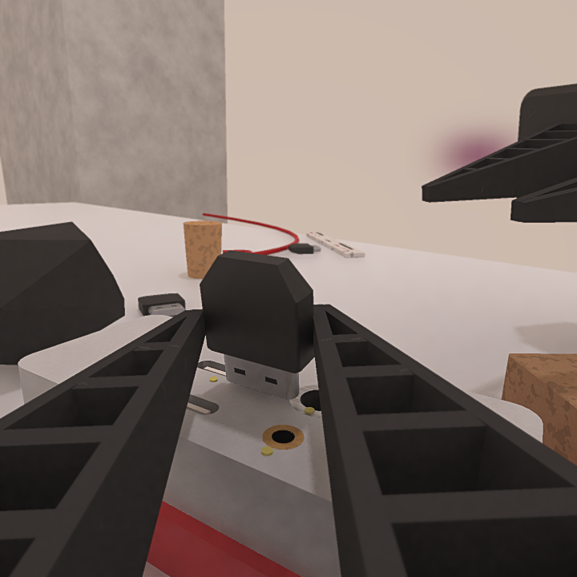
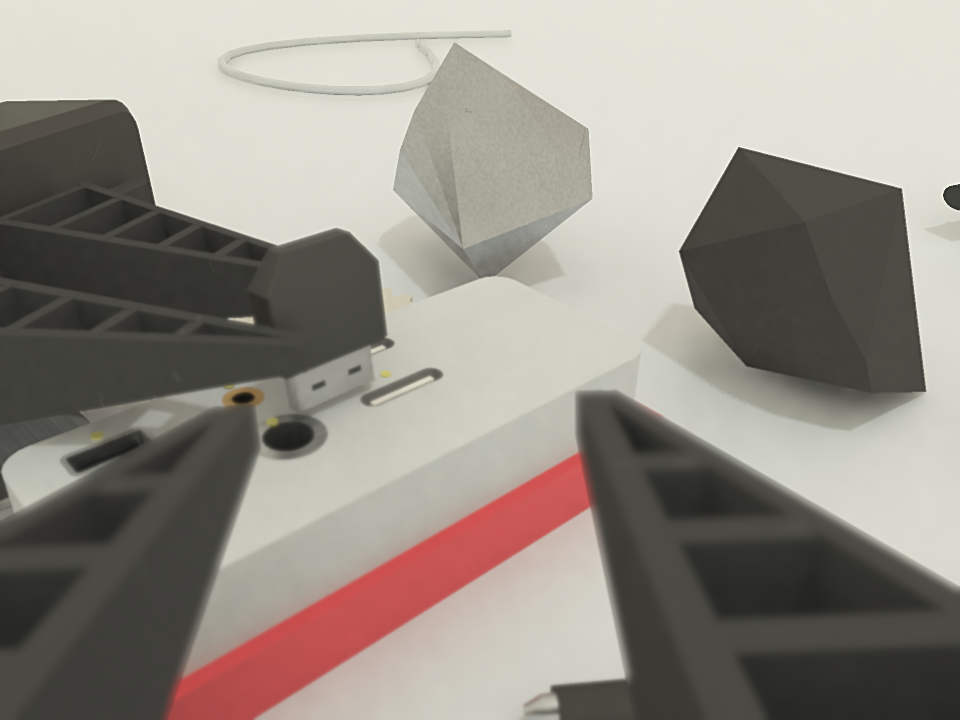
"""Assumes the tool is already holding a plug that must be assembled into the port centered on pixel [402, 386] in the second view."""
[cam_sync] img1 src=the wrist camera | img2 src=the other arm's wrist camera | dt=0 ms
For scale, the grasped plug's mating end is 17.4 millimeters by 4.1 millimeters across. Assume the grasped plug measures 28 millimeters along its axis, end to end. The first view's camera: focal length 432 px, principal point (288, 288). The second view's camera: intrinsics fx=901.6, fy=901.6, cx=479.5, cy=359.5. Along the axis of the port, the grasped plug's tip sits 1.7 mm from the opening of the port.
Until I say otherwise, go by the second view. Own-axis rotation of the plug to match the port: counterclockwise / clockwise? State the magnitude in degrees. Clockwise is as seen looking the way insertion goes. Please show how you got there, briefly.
Across its leading end, its midline runs from (291, 410) to (371, 375)
Matched to the port, that would run from (291, 410) to (372, 375)
So it's rolled about 1° counterclockwise
Final answer: 1° clockwise
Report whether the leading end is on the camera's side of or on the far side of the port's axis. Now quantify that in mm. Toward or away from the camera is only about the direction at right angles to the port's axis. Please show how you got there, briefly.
The second view: leading end at (333, 392), port at (402, 386)
The first view: leading end at (261, 385), port at (228, 371)
Let g be the gap along the axis, d the offset away from the second view's camera, and s the offset to the right in the second view
s ≈ -12.6 mm
In the second view it looks -0.7 mm out along the axis: 0.84 g + 0.54 d + 0.02 s = -0.7
In the first view it looks 7.0 mm across the axis (right is positive): -0.96 d - 0.29 s = 7.0
Solving: g = 1.7 mm, d = -3.5 mm
Final answer: 3.5 mm to the camera's side
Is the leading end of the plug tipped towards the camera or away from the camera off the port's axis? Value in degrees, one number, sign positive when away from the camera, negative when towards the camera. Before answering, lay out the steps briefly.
Leading end at (333, 392)
20 mm back along its center line: (316, 287)
If it were straight, that would be at (325, 291)
The difference has a component of 5.4 px away from the camera
At about 2.67 px/mm, that's 5.4 / 2.67 = 2.0 mm
Its upper end leans asin(2.0 / 20) = 6° that way, so its leading end points towards the camera
Final answer: -6
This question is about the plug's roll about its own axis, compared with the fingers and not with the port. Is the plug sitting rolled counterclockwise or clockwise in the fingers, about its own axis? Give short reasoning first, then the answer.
Across its leading end, its midline runs from (291, 410) to (371, 375)
Square in the fingers, that would run from (311, 415) to (352, 371)
So it's rolled about 30° clockwise
Final answer: Clockwise
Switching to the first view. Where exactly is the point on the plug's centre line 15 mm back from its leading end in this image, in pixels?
(257, 321)
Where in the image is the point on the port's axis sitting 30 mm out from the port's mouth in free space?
(226, 244)
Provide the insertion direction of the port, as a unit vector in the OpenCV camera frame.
[-0.02, 0.97, 0.26]
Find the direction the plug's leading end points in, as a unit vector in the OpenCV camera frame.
[0.04, 0.93, 0.37]
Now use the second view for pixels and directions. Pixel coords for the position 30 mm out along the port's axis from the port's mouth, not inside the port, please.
(399, 235)
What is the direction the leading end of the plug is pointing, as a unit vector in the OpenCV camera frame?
[0.06, 0.90, 0.43]
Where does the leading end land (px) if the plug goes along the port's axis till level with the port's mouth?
(333, 400)
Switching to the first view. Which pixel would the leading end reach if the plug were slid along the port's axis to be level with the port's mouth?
(261, 393)
